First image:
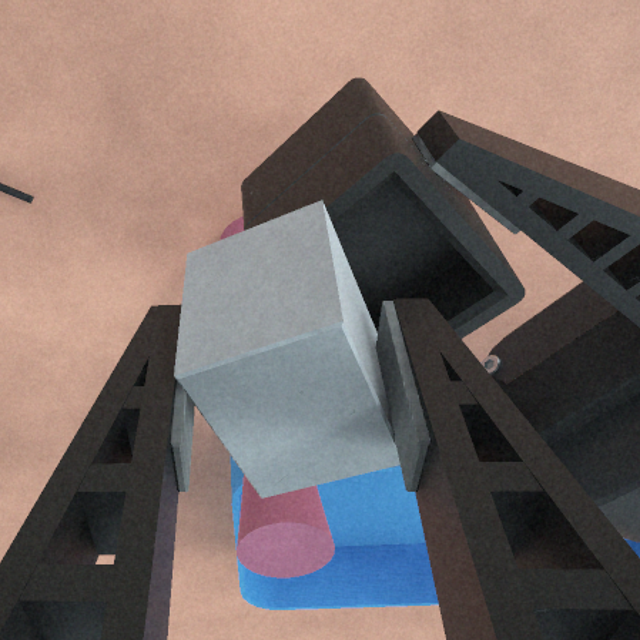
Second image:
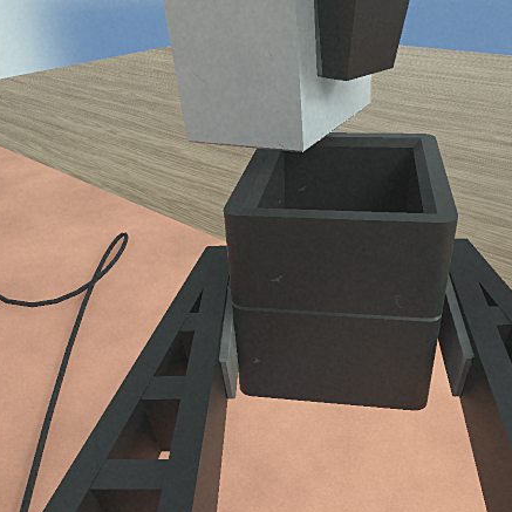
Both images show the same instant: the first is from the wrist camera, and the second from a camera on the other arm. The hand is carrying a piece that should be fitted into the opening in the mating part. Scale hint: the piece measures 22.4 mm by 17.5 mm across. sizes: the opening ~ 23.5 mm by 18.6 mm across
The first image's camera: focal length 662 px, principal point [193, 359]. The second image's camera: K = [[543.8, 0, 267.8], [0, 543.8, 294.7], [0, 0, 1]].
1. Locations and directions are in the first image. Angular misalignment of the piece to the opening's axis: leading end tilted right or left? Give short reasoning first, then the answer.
Leading end at [286, 294]
20 mm back along its center line: [295, 407]
If it were straight, that would be at [302, 402]
The difference has a component of 8.5 px left
At about 9.35 px/mm, that's 8.5 / 9.35 = 0.9 mm
Its rear end leans asin(0.9 / 20) = 3° that way, so its leading end points right
So: Right
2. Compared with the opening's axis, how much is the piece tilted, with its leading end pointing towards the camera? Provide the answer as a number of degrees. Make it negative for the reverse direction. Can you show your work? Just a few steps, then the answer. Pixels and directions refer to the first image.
Leading end at [286, 294]
20 mm back along its center line: [295, 407]
If it were straight, that would be at [302, 402]
The difference has a component of 3.2 px farther from the camera
At about 6.66 px/mm, that's 3.2 / 6.66 = 0.5 mm
Its rear end leans asin(0.5 / 20) = 1° that way, so its leading end points closer to the camera
So: 1
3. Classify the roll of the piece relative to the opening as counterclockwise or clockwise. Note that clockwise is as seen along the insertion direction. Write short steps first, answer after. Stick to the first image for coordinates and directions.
Across its leading end, its midline runs from [225, 315] to [352, 271]
Matched to the opening, that would run from [238, 330] to [340, 254]
So it's rolled about 20° clockwise
So: Clockwise
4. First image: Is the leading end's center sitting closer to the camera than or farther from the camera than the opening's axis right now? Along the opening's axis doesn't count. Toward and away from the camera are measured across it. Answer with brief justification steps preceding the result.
The first image: leading end at [286, 294], opening at [387, 286]
The second image: leading end at [283, 122], opening at [343, 168]
Let g be the gap along the axis, d the offset away from the first image's camera, and s the offset to the right in the first image
s ≈ -12.7 mm
In the first image it looks -3.5 mm out along the axis: 0.61 g + 0.79 d + 0.09 s = -3.5
In the second image it looks 6.2 mm out along the axis: 0.94 g - 0.3 d - 0.17 s = 6.2
Solving: g = 2.7 mm, d = -5.1 mm
So: Closer
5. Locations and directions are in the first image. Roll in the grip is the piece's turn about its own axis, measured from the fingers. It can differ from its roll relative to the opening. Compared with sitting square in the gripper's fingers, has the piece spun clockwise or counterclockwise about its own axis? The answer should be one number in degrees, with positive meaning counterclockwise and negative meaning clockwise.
22
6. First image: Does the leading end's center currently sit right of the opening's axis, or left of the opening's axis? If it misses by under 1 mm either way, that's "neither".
Left
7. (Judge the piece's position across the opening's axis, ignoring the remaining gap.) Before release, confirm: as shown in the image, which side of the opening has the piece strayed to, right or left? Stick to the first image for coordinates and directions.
Left
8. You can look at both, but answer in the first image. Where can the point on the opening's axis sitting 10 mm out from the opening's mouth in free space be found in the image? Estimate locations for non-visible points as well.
[403, 333]
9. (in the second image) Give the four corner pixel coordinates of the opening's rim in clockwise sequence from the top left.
[283, 138], [413, 140], [425, 209], [253, 203]
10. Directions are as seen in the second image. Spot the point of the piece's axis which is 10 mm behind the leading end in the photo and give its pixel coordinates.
[278, 46]
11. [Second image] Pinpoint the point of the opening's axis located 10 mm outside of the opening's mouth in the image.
[346, 85]
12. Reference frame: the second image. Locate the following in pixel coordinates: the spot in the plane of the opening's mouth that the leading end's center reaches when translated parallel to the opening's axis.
[284, 141]
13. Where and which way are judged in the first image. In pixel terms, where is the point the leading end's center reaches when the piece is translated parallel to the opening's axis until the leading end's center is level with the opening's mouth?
[284, 282]
